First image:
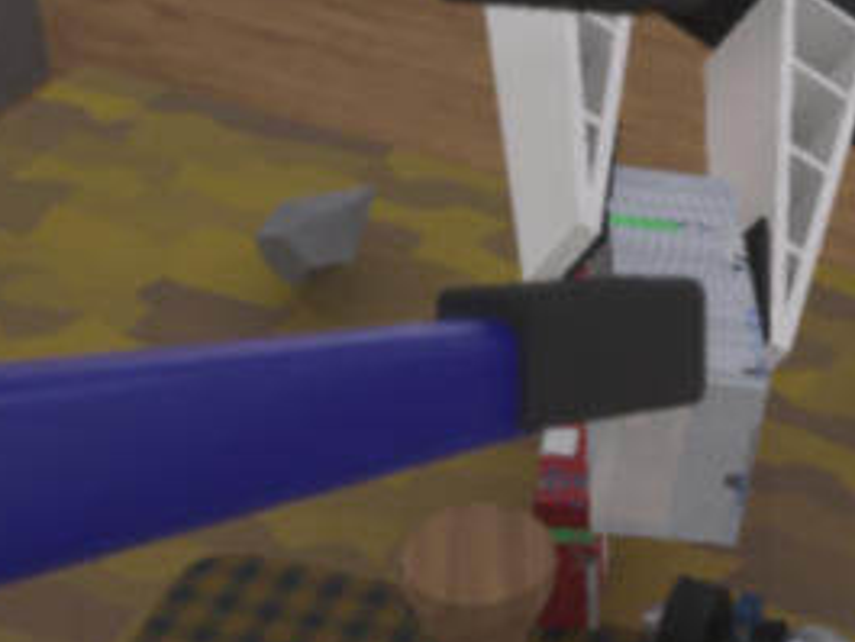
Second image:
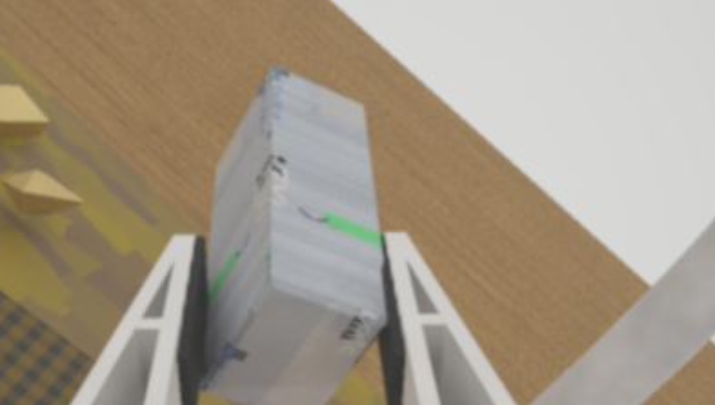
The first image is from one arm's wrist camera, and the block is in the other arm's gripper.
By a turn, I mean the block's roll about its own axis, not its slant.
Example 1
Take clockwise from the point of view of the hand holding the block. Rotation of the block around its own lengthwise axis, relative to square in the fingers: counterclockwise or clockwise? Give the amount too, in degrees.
clockwise, 27.4°
